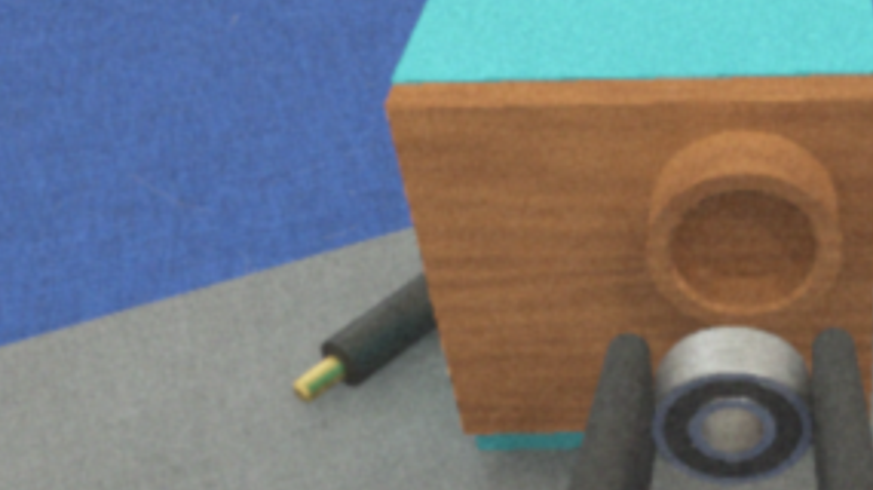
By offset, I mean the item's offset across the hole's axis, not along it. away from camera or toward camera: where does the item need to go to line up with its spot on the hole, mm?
toward camera, 4.7 mm
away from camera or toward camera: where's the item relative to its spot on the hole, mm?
away from camera, 4.7 mm
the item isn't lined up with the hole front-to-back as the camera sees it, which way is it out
back, away from the camera
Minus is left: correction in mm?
1.7 mm
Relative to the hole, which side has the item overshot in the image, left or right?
Left
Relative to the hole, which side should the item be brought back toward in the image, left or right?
Right
